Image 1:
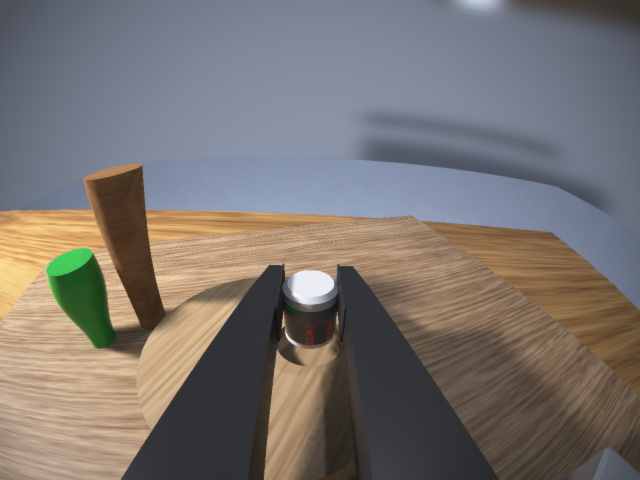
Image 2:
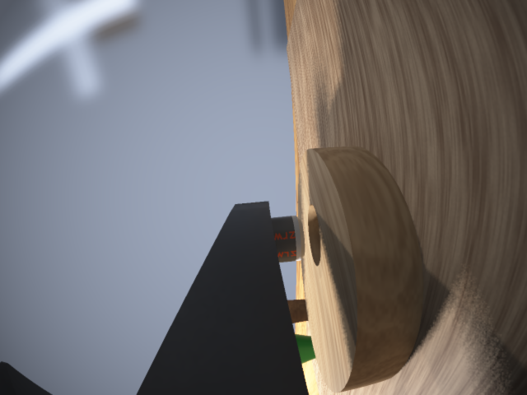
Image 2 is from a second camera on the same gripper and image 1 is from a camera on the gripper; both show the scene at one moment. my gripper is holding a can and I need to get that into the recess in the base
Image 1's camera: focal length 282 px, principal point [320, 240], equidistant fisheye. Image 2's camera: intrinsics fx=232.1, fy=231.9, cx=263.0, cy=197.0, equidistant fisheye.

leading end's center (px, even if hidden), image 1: [310, 333]
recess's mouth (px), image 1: [309, 340]
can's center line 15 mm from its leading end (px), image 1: [310, 308]
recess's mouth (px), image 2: [313, 235]
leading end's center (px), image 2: [301, 237]
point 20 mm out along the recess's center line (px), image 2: [274, 239]
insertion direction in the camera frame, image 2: [1.00, -0.09, -0.02]
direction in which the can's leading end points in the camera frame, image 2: [1.00, -0.09, -0.02]
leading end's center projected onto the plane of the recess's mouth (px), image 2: [314, 236]
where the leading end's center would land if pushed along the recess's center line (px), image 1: [310, 343]
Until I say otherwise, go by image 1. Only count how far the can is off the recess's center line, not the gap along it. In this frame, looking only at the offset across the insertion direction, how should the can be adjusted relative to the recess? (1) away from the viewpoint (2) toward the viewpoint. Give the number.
1
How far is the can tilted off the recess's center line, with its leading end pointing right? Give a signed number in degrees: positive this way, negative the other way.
0
